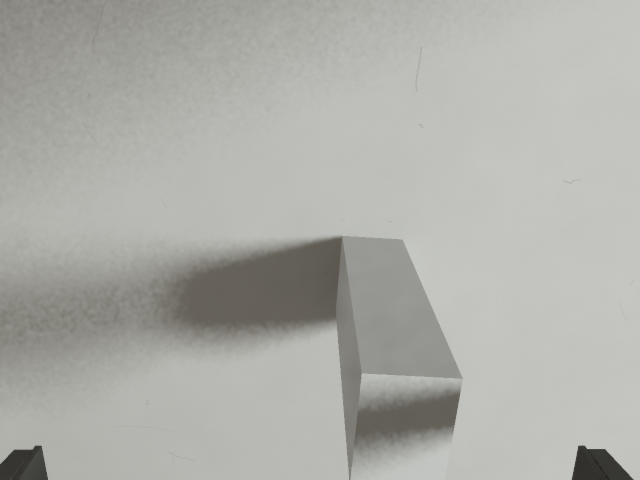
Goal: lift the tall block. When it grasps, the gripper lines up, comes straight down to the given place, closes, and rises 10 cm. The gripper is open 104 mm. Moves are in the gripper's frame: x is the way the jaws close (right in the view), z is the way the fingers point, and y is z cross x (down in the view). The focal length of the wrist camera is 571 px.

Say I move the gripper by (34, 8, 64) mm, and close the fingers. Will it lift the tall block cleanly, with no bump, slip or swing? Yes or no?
Yes
